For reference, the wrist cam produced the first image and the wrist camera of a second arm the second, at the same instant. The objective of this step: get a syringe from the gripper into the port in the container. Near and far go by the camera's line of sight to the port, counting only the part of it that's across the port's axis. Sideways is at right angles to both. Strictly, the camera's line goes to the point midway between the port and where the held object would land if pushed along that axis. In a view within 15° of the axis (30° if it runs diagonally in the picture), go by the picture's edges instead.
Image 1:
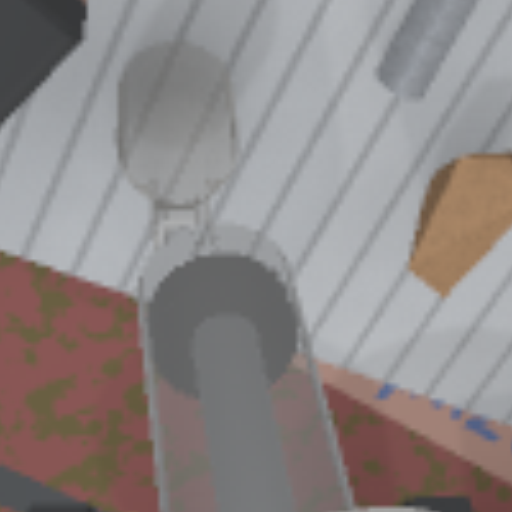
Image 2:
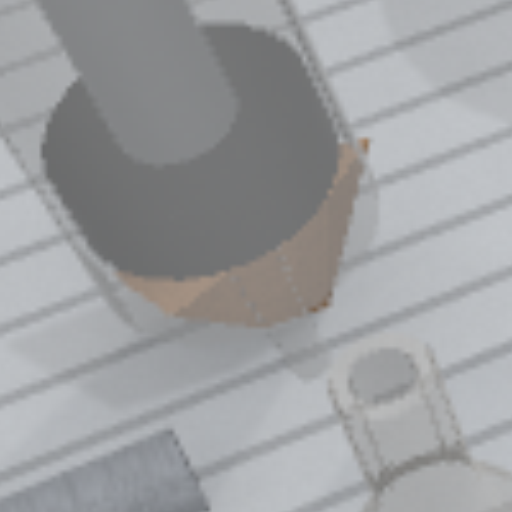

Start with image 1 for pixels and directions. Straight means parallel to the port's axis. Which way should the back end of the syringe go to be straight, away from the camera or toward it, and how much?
Away from the camera, 2 degrees.

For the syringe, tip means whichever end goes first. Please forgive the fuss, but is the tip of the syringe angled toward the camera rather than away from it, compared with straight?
No

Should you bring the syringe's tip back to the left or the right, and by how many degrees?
The right, 4°

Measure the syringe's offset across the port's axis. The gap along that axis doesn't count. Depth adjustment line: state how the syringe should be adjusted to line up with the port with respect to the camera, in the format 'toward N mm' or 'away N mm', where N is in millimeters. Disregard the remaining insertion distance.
away 4 mm

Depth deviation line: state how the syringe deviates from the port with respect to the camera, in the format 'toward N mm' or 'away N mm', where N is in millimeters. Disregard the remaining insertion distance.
toward 4 mm
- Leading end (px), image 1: [203, 230]
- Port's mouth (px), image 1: [182, 242]
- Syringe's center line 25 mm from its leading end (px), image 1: [221, 327]
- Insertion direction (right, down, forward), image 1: [-0.06, -0.69, 0.72]
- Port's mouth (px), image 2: [382, 375]
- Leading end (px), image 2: [311, 365]
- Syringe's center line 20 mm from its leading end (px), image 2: [220, 198]
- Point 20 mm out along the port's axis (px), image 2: [318, 212]
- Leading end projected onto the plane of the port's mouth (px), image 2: [321, 388]
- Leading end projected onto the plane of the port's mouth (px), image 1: [202, 219]

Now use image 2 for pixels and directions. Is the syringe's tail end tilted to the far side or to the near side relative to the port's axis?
Far side
